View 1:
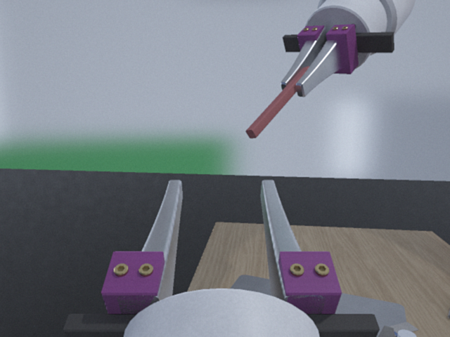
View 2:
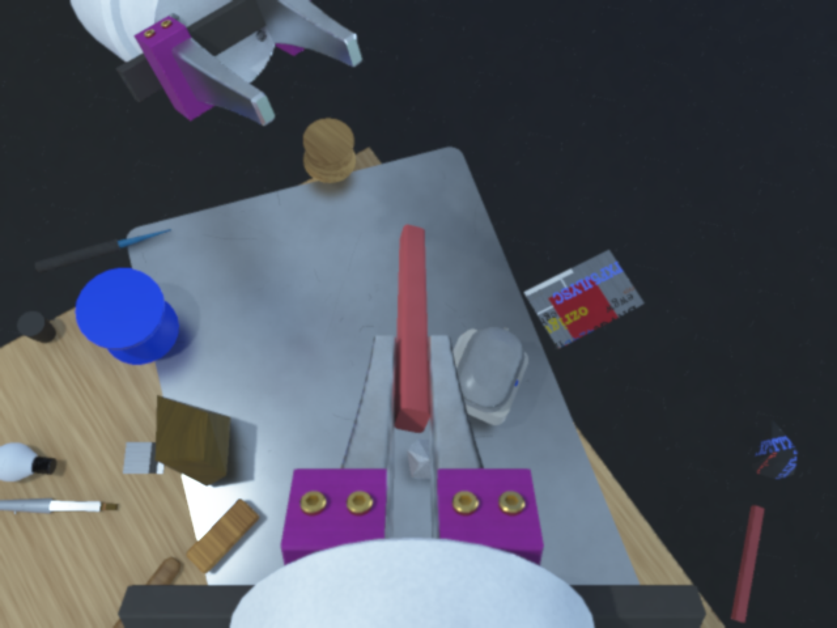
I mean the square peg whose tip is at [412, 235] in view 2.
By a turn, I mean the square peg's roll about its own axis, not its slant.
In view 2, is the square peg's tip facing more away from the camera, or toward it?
Away

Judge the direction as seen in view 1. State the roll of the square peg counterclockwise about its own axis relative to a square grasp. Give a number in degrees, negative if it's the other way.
+16

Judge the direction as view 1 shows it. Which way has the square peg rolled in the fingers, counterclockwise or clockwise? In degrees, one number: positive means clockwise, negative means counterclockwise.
-16
